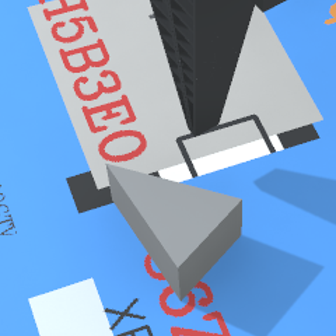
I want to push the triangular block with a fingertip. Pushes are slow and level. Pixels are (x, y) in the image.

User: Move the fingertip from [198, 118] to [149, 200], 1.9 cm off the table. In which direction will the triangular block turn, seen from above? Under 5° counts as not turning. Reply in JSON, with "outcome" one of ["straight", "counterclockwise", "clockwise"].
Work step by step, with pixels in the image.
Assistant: In the image, it goes mostly down.
The center of mass is at [176, 227]. Projected to the push's height, it's at [175, 218].
The push's line passes left of the center of mass.
Pushing down, left of the center of mass, turns it counterclockwise.
Answer: {"outcome": "counterclockwise"}
